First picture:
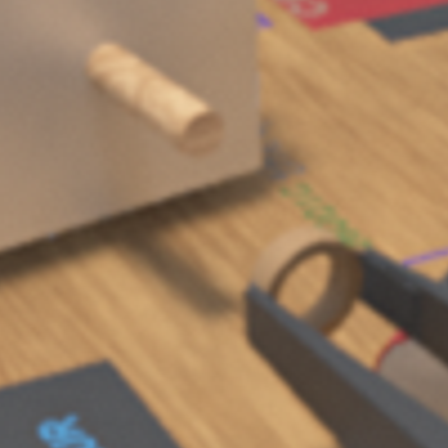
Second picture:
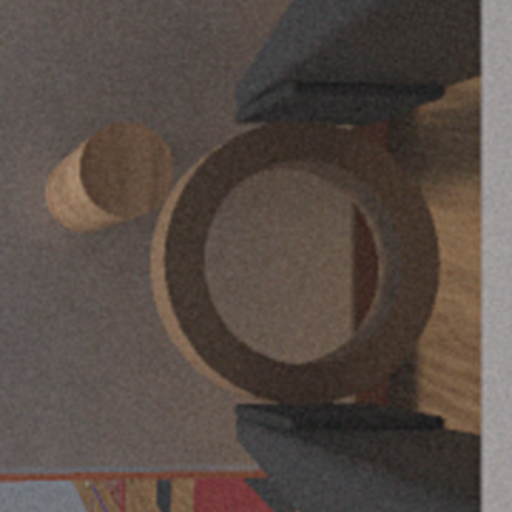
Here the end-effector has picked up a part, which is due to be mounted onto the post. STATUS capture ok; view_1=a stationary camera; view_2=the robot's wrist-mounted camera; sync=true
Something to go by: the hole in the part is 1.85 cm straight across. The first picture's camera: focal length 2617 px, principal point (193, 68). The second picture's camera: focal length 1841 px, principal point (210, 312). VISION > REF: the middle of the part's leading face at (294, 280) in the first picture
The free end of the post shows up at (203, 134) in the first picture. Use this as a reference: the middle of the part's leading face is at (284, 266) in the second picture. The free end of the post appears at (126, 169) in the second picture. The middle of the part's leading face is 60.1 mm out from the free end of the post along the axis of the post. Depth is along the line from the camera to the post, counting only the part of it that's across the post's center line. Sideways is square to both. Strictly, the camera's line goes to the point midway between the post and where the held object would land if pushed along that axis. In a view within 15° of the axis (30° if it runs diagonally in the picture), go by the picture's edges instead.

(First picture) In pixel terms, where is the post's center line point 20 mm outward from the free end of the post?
(248, 166)
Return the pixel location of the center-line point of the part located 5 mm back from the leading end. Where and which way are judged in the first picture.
(307, 290)
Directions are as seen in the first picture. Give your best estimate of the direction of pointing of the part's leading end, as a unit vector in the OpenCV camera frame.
[-0.55, -0.36, 0.76]
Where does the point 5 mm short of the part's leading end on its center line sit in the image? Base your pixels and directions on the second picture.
(297, 263)
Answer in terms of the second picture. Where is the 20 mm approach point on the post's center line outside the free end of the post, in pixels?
(149, 156)
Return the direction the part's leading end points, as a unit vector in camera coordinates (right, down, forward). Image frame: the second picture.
[-0.20, 0.03, 0.98]
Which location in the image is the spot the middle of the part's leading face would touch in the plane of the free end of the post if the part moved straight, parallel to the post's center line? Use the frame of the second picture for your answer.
(181, 278)
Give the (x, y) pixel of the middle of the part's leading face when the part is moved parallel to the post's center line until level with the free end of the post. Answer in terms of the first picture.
(154, 176)
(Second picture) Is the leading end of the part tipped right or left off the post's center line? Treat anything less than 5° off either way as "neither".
neither
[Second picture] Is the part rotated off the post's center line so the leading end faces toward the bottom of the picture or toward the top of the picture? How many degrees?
2° down
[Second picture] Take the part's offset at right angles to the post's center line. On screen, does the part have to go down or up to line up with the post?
Up
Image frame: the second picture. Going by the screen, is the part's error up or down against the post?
The error is down on the screen.
